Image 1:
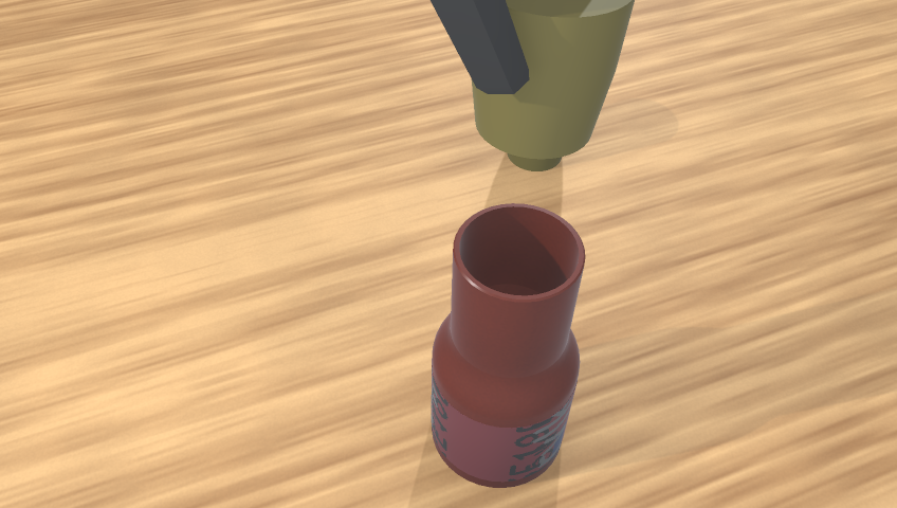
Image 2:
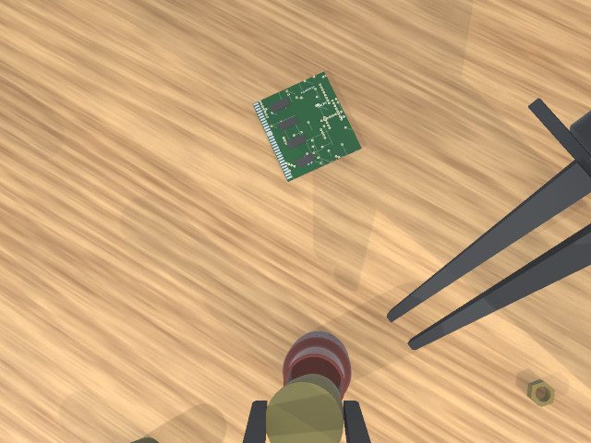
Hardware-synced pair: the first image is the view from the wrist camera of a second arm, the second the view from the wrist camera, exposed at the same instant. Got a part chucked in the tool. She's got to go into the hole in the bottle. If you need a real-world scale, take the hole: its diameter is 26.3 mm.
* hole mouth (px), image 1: x=519, y=248
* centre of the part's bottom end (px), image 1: x=533, y=124
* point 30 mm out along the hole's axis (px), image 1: x=532, y=144
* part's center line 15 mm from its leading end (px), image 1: x=543, y=51
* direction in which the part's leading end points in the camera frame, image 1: [-0.04, 0.73, 0.68]
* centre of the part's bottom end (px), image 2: x=314, y=401
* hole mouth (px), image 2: x=314, y=385
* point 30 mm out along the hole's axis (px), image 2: x=311, y=399
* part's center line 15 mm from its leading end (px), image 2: x=308, y=412
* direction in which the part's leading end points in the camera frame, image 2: [0.16, 0.10, 0.98]
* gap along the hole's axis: 3.60 cm
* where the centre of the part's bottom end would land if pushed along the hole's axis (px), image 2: x=316, y=384
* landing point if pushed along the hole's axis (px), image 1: x=517, y=253
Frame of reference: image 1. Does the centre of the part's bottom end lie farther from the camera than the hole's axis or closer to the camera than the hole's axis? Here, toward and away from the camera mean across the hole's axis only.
closer
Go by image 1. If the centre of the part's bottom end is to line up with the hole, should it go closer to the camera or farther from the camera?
farther
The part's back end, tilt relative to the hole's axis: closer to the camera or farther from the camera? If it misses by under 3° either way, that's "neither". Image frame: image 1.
farther
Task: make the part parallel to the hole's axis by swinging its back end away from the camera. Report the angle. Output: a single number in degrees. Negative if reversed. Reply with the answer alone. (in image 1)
-5.6
